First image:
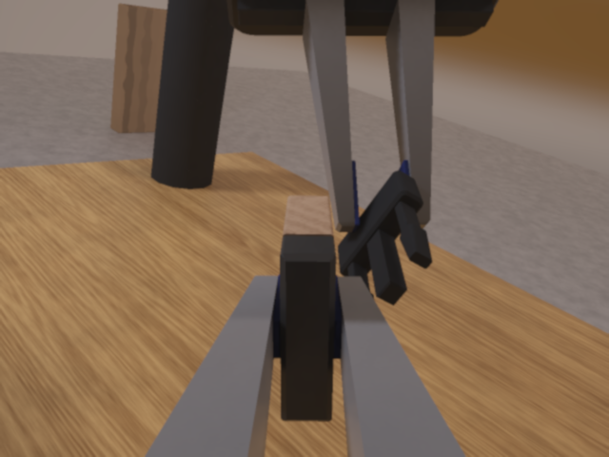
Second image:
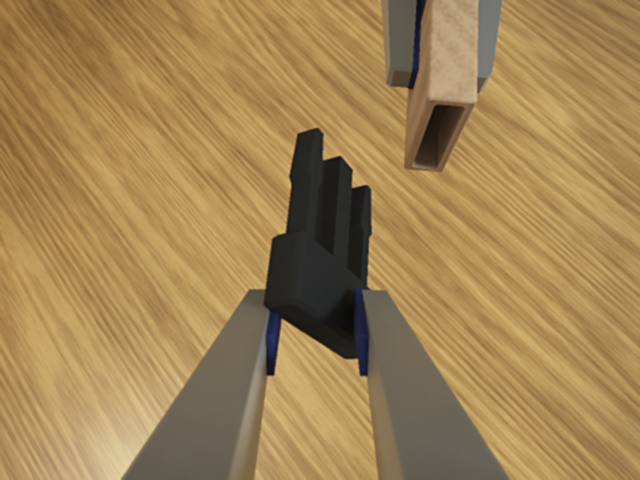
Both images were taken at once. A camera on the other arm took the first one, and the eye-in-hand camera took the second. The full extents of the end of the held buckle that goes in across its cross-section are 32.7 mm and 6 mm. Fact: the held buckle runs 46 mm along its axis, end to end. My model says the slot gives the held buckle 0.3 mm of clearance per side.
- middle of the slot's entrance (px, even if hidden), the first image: (307, 263)
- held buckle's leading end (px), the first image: (391, 294)
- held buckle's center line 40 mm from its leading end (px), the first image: (376, 223)
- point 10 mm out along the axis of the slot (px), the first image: (308, 250)
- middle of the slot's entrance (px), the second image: (435, 140)
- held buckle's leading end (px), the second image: (336, 163)
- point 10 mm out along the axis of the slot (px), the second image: (434, 178)
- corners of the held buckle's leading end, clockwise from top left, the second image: (296, 133), (317, 127), (372, 190), (352, 195)
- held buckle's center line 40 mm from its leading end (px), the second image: (325, 310)
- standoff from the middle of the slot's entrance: 4 mm
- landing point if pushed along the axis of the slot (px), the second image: (337, 151)
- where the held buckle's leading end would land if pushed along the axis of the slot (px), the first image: (393, 300)

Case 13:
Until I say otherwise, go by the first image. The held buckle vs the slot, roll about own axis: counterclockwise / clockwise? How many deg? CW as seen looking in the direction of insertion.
counterclockwise, 31 degrees

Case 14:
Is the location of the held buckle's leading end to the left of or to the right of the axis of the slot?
right

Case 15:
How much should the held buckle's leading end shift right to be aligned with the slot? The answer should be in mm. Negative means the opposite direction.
-21

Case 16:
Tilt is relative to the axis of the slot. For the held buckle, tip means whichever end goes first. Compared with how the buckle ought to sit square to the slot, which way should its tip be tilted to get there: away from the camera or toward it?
Toward it

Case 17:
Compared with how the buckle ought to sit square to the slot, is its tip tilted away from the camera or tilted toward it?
Away from the camera

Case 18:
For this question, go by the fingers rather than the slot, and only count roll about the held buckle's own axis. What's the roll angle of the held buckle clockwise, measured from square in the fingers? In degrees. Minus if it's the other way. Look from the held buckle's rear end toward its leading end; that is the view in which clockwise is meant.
-30

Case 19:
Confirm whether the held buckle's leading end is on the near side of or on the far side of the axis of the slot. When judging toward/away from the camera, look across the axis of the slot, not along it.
far side

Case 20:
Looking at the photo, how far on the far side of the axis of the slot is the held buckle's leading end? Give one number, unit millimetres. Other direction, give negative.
14

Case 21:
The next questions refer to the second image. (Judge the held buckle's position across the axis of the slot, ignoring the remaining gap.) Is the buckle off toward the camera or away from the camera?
away from the camera
